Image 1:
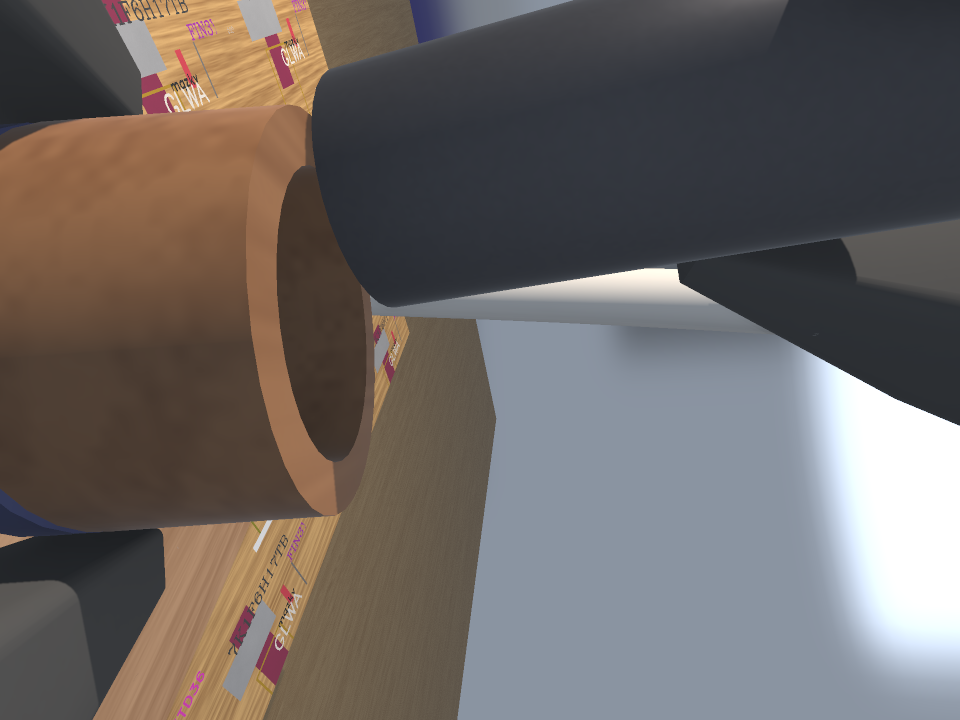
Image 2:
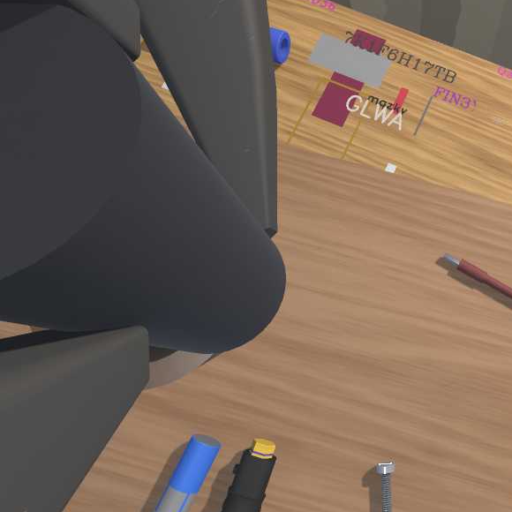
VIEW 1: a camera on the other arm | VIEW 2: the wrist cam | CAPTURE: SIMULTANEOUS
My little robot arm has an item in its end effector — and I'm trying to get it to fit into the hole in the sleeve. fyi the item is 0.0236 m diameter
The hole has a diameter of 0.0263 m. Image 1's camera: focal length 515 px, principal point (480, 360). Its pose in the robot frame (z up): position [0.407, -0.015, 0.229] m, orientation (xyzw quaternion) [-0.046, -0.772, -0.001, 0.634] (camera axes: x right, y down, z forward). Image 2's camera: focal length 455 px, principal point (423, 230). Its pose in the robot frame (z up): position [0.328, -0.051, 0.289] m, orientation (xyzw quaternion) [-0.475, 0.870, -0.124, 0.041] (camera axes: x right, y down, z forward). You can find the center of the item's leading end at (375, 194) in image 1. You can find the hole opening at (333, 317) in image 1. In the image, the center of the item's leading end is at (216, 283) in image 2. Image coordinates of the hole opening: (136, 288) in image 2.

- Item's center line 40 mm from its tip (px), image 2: (63, 192)
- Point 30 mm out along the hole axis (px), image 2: (10, 298)
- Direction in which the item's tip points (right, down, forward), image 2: [-0.08, 0.32, 0.94]
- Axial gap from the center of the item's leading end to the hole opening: 0.35 cm
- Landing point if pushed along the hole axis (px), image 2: (222, 283)
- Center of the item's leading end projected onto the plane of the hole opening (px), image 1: (341, 197)
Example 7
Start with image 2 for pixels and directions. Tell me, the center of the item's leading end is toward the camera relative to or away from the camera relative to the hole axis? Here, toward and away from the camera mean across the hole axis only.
Toward
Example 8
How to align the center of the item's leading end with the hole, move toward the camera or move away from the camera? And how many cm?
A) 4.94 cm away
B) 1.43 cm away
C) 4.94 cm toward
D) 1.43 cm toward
B
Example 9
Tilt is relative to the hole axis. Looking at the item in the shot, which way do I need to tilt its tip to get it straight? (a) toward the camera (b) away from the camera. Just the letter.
b
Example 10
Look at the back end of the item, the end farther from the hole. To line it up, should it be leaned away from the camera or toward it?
Toward it
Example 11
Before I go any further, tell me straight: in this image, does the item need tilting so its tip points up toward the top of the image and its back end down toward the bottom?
Yes
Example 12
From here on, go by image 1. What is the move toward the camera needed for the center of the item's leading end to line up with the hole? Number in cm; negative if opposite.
0.88
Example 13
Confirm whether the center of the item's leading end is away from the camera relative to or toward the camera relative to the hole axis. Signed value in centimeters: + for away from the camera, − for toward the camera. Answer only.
0.88
